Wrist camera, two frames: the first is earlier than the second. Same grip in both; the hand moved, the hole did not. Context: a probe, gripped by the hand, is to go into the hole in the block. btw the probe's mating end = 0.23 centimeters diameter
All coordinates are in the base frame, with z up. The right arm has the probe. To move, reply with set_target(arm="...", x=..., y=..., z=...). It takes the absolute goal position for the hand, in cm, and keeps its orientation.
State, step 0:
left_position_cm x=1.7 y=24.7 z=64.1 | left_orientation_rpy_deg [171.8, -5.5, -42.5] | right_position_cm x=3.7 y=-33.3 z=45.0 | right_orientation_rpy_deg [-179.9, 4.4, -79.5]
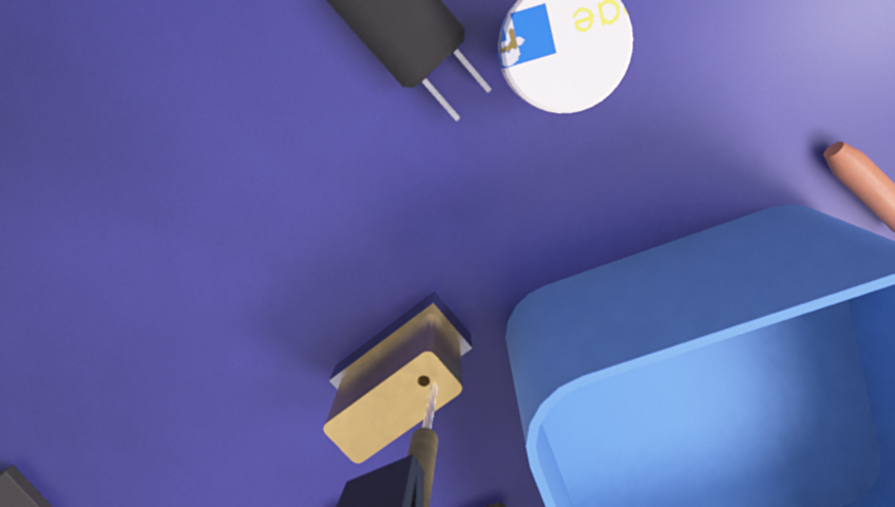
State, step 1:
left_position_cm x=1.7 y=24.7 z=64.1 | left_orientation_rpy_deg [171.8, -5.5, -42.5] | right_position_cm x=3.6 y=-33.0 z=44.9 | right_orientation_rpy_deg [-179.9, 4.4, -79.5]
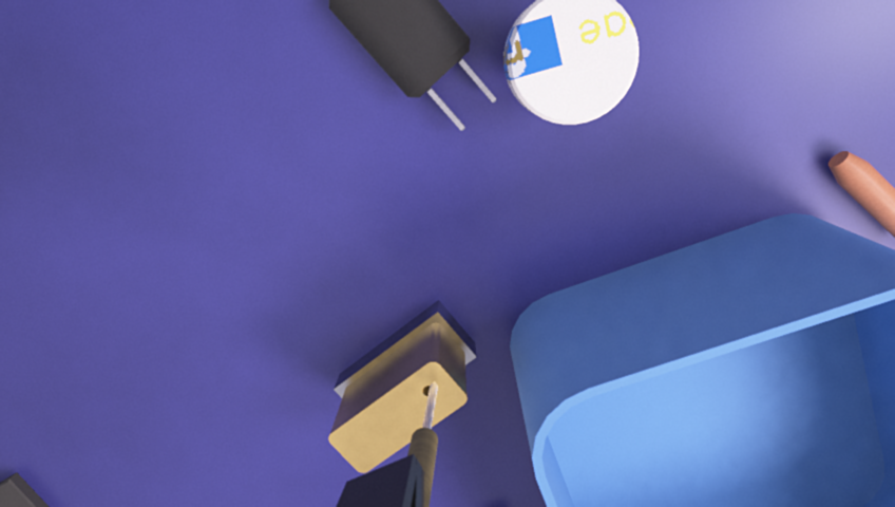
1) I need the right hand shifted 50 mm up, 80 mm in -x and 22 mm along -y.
set_target(arm="right", x=-4.4, y=-35.2, z=49.9)
